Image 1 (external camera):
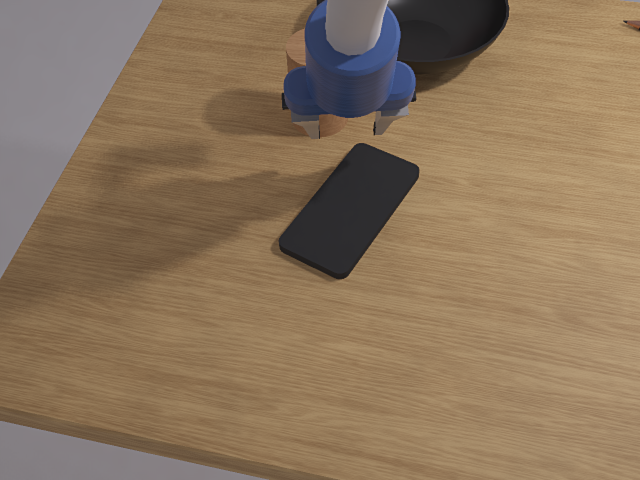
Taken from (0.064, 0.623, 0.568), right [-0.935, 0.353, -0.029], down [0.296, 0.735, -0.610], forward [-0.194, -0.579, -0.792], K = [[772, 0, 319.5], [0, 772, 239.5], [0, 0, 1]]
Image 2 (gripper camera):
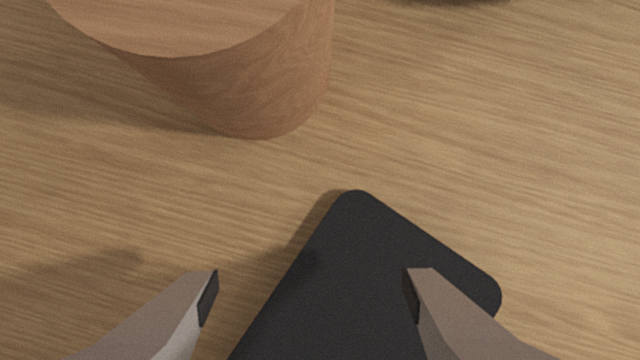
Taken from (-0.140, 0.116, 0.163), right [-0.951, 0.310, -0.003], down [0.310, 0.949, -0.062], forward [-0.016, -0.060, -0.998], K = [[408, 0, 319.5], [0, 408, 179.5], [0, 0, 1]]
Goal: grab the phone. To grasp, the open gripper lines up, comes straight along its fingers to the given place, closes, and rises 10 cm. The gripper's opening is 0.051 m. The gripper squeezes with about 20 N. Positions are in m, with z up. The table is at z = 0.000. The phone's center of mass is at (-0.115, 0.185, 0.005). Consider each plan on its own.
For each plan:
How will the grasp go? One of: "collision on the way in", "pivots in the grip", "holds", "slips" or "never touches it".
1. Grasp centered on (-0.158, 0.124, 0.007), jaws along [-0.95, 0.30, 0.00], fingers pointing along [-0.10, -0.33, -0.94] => slips
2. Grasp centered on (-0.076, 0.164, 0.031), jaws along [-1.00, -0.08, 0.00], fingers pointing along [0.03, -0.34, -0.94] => never touches it
